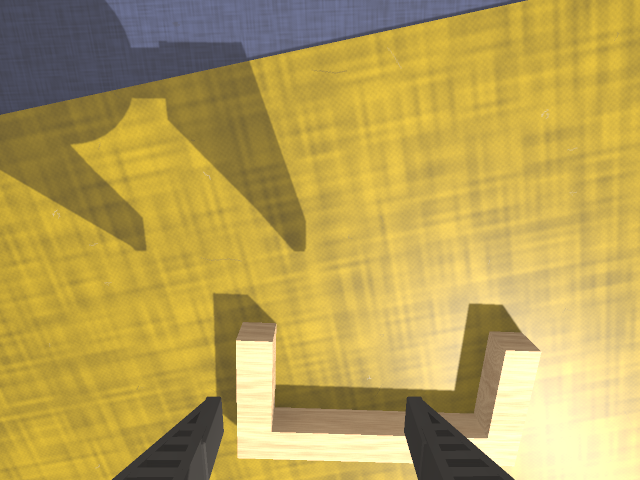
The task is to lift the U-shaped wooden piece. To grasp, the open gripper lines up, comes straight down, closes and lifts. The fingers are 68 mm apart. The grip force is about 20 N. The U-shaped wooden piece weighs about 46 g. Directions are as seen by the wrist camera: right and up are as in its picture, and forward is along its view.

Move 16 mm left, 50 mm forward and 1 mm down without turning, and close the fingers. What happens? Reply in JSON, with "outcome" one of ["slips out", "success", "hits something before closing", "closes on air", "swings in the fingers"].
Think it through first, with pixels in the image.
Open fingertips: [216, 371] and [351, 371]
Their height above the table: 10 mm
Way in: clear.
The fingers overlap it by 8 mm from their tips.
Width at the pads: 18 mm
Once gripped, the pads press on it head-on.
Weight: about 46 g
Center of mass: [378, 413], 69 mm horizontally from the middle of where it's gripped
The pads can hold that.
Answer: {"outcome": "success"}

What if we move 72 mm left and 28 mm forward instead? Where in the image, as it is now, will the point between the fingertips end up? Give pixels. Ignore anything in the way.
[155, 385]

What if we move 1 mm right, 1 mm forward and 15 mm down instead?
[316, 454]

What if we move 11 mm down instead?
[314, 443]

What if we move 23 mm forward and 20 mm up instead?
[315, 344]
